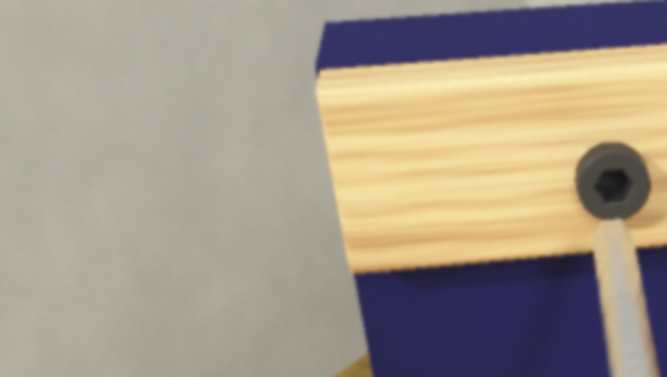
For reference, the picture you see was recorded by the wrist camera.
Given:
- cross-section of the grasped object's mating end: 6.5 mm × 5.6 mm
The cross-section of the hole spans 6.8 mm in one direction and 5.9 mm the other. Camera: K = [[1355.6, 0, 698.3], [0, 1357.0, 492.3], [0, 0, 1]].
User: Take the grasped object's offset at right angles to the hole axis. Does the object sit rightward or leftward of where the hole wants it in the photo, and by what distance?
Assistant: Leftward, 2.5 mm
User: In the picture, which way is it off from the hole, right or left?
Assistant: left
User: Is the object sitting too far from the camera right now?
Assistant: No
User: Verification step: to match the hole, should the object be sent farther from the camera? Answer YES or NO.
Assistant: YES
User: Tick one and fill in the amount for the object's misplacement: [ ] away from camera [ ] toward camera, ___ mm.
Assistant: Toward camera, 1.5 mm
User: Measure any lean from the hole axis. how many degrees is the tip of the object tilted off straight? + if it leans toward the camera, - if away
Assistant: -3°
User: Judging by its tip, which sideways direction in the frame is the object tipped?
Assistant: Right
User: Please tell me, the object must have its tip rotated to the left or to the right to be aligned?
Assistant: To the left.
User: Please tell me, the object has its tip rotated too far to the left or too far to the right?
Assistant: Too far to the right.
